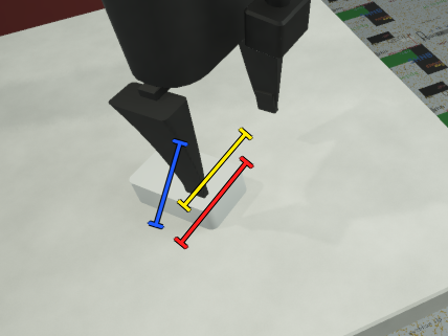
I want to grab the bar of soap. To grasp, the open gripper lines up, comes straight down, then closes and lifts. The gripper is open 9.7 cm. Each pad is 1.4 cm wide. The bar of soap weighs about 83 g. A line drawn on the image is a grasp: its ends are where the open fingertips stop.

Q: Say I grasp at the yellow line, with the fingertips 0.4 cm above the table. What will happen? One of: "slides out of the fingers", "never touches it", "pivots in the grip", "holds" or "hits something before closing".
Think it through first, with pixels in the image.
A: Open fingertips: (184, 205) and (245, 133)
Way in: a finger hits the bar of soap at (180, 197).
Answer: hits something before closing
